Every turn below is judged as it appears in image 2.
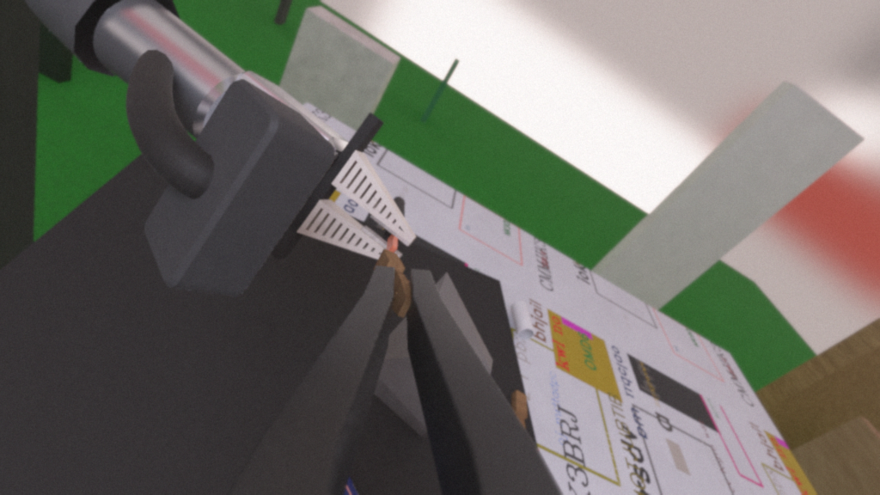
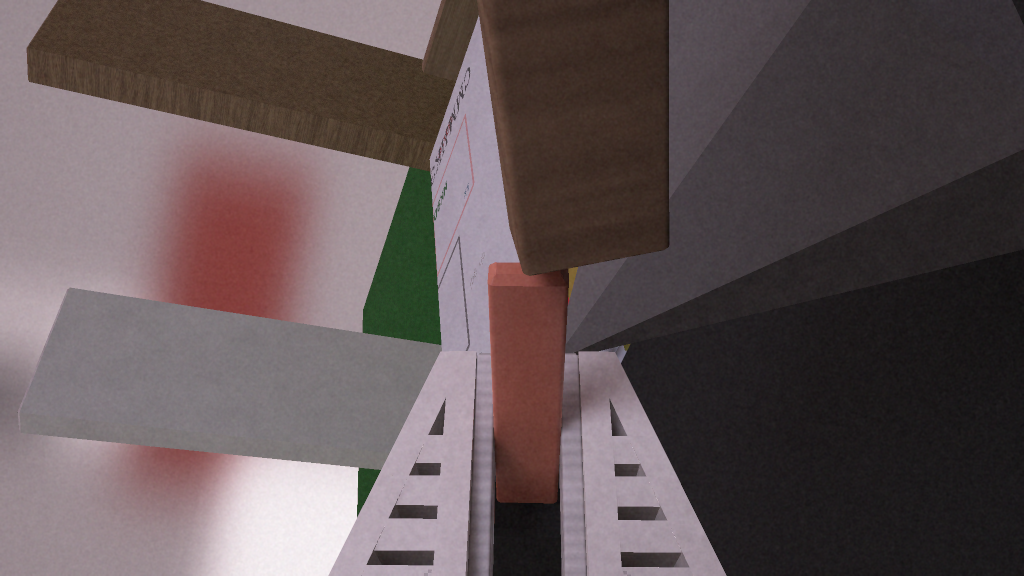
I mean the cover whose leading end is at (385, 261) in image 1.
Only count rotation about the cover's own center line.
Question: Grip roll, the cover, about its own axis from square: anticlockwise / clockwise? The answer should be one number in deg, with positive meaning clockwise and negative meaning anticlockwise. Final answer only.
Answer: 20
